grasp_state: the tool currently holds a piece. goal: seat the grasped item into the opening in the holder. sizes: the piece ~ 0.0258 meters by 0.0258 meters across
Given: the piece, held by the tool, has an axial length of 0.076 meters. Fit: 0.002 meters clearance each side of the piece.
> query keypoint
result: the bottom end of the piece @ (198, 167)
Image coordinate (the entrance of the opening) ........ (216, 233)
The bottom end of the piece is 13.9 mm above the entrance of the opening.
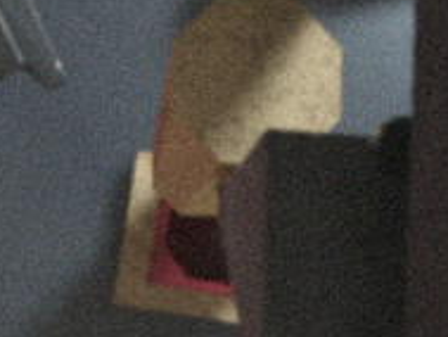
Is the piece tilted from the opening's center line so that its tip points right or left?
left
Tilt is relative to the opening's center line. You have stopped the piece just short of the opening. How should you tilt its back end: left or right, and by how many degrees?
Left, 2°
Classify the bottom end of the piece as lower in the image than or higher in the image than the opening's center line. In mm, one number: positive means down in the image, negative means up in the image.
-17.3
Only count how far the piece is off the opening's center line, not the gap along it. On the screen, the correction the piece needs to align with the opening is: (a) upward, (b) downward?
(b) downward
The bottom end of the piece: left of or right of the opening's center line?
left
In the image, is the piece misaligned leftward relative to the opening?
Yes
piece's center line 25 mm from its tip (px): (211, 148)
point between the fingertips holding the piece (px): (232, 113)
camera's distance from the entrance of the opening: 18.3 cm
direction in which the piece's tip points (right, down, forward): [-0.13, 0.03, 0.99]
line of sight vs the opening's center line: 7°
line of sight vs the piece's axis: 12°
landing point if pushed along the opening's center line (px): (194, 174)
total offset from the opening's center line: 18.5 mm
